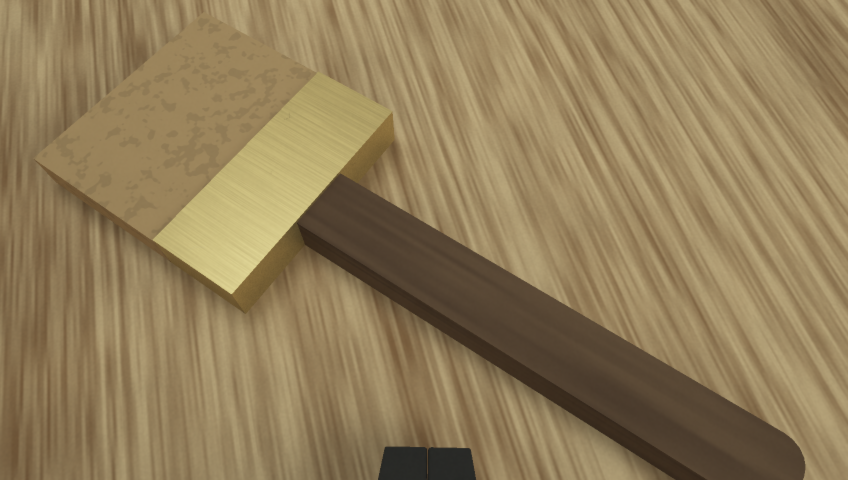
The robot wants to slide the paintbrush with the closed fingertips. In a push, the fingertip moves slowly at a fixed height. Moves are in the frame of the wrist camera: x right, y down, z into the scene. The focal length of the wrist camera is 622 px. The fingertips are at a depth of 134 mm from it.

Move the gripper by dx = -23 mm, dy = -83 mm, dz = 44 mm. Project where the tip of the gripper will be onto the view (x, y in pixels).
(345, 125)

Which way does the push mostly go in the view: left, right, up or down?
up

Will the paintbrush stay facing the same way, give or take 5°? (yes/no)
no

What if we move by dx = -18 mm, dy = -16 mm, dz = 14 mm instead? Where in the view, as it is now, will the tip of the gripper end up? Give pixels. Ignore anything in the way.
(351, 386)

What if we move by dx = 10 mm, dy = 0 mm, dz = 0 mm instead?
(473, 473)
